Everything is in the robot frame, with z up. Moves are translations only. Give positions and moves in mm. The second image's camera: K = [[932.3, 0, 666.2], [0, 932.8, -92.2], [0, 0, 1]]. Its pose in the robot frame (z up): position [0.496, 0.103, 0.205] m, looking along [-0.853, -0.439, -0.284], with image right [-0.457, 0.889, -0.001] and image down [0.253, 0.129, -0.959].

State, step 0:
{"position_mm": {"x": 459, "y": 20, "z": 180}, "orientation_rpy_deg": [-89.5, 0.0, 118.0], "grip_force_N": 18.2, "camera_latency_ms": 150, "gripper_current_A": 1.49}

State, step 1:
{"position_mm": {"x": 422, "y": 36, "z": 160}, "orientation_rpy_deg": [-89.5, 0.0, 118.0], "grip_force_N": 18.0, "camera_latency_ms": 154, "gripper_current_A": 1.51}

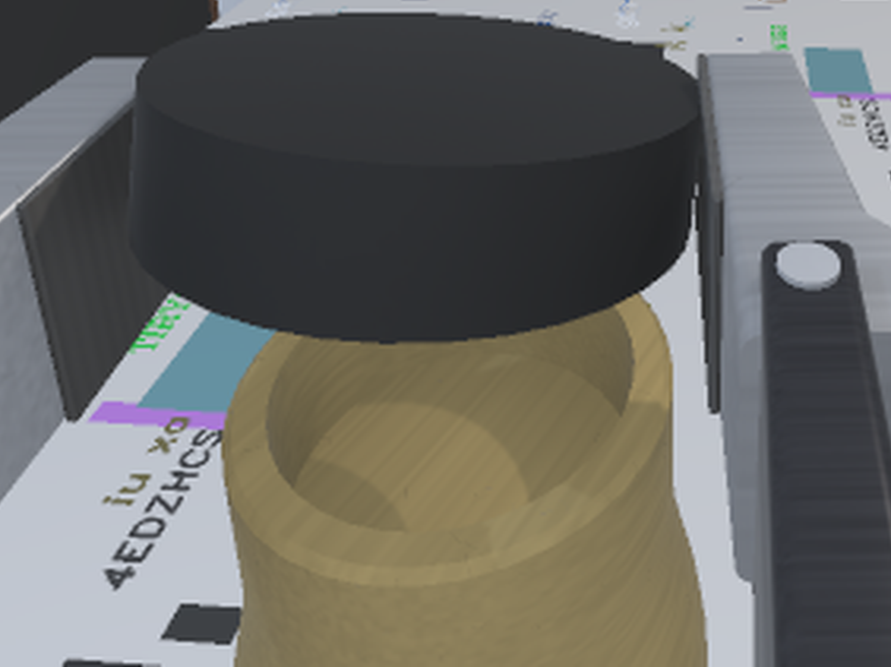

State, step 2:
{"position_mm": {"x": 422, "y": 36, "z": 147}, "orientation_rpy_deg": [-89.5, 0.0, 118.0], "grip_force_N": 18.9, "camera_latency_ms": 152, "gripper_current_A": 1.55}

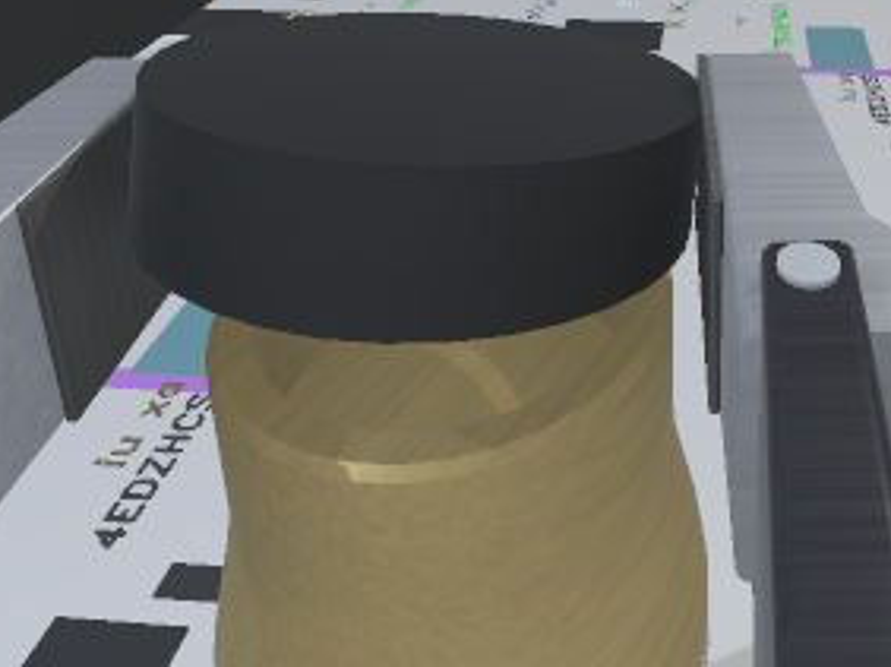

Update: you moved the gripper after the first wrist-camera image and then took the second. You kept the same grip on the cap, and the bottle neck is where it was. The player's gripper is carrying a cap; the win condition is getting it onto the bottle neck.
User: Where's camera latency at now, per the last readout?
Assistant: 152 ms

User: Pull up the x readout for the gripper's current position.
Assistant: 422

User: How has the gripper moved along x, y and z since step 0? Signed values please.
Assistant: {"x": -37, "y": 16, "z": -33}

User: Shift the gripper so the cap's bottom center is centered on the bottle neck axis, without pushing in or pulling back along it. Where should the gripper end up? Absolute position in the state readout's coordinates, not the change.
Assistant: {"x": 418, "y": 35, "z": 147}
